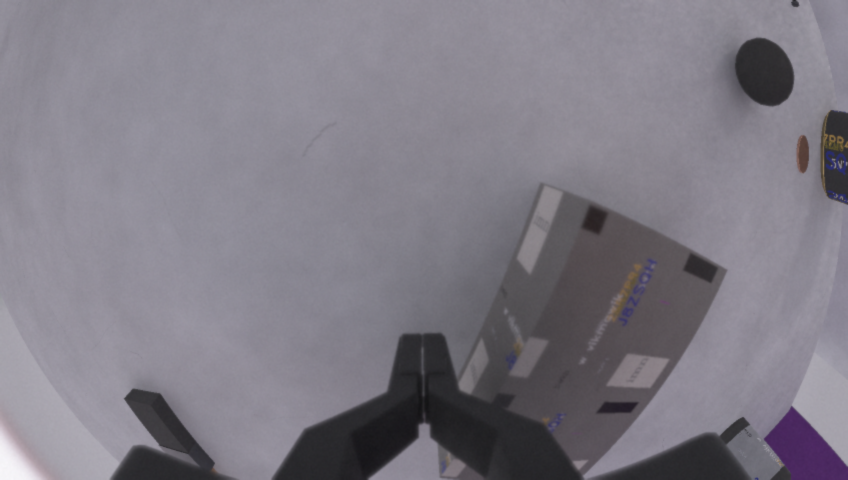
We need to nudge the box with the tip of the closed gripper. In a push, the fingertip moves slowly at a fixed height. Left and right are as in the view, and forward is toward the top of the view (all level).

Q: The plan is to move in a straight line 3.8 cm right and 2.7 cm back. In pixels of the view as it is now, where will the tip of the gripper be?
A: [518, 406]

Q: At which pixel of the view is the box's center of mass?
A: [575, 365]

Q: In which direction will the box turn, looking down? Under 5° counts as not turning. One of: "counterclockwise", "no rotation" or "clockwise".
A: counterclockwise

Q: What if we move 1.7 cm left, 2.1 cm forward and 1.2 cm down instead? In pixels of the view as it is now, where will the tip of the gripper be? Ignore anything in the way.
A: [370, 290]
